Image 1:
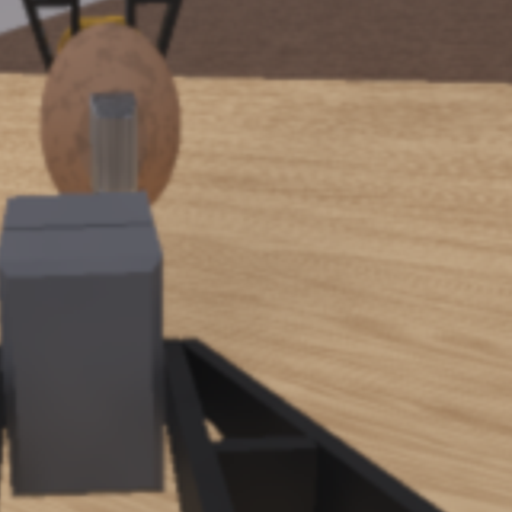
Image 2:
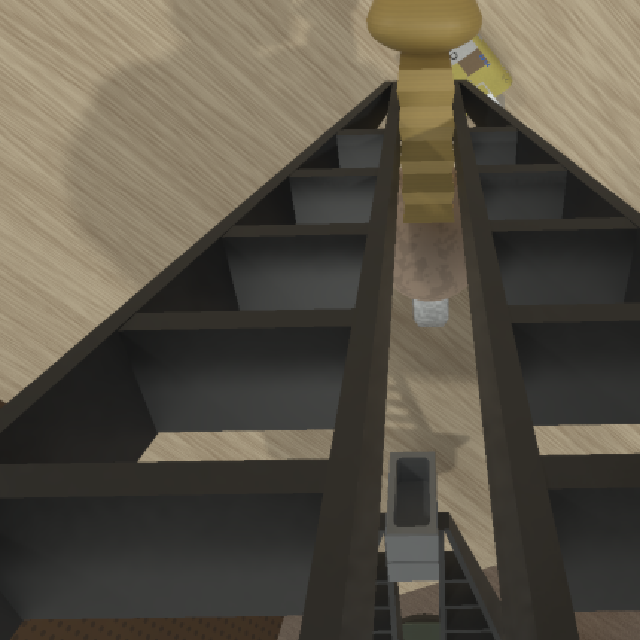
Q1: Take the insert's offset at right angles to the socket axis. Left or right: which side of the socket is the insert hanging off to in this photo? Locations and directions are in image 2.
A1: right

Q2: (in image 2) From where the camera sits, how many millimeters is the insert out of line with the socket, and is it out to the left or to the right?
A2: 7 mm, to the right
